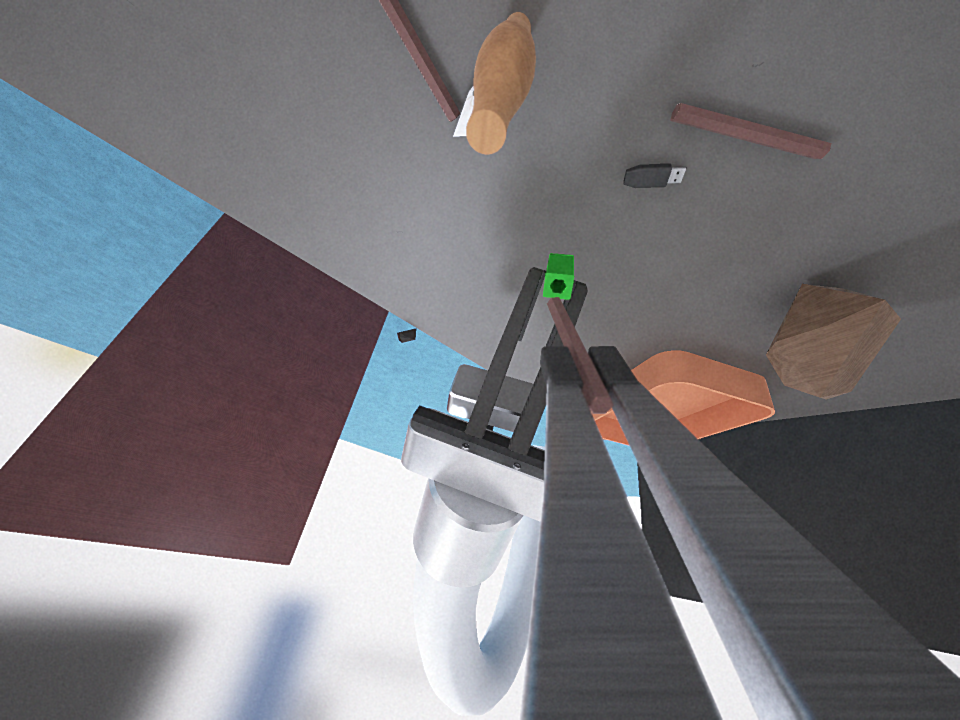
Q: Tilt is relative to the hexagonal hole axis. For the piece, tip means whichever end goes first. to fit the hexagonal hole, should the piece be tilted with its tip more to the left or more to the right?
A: right

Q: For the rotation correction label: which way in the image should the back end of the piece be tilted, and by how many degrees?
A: Left, 13°

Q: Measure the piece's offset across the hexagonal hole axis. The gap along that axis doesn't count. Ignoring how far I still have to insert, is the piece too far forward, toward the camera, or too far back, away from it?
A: It's too far back.

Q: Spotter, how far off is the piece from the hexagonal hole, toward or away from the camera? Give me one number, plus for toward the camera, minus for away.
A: -6.1 mm

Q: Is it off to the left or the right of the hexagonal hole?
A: left
